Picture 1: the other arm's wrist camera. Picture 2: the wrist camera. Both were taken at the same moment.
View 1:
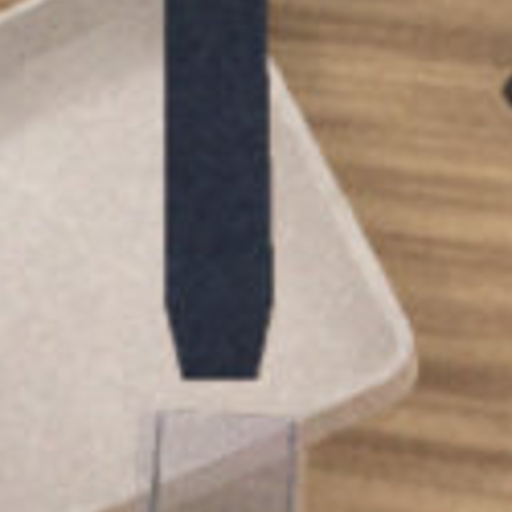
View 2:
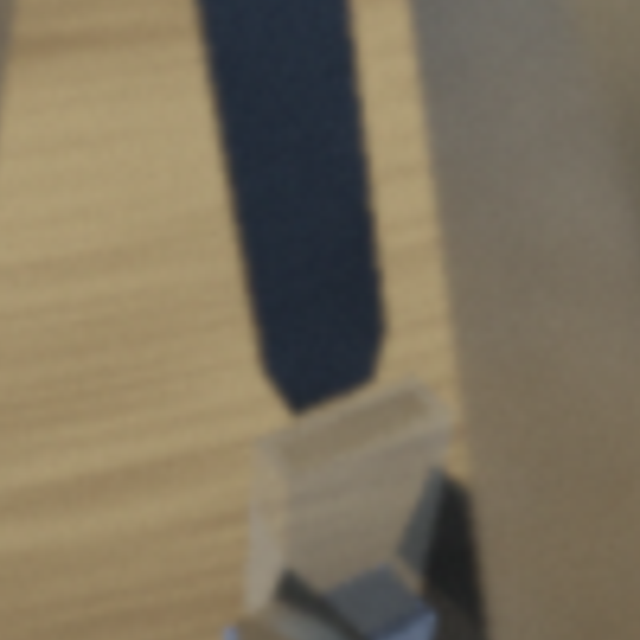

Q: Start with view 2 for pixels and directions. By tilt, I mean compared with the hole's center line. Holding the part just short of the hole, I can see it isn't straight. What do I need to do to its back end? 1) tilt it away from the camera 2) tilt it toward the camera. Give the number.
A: 2
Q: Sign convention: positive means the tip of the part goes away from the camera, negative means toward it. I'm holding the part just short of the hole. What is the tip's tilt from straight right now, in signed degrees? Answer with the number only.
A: -2
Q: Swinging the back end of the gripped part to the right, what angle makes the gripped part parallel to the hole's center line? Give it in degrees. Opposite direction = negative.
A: +7
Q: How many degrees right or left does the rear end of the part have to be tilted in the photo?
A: 7° right.
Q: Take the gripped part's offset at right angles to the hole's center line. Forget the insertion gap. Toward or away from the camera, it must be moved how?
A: Toward the camera
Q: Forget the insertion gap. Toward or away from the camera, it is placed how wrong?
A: Too far away from the camera
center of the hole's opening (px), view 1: (224, 414)
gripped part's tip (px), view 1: (219, 380)
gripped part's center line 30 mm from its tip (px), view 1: (216, 96)
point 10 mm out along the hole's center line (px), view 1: (228, 313)
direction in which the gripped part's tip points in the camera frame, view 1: [0.02, 0.98, -0.20]
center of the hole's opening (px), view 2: (354, 428)
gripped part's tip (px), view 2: (332, 400)
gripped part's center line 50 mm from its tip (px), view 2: (275, 8)
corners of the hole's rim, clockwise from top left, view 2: (272, 444), (410, 385), (433, 411), (294, 472)
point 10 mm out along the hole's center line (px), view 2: (360, 371)
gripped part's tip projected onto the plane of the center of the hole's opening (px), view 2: (331, 417)
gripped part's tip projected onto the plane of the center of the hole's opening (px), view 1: (218, 411)
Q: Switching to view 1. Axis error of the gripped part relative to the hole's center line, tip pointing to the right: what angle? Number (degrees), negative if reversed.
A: +3
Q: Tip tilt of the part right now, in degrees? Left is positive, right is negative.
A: -3°
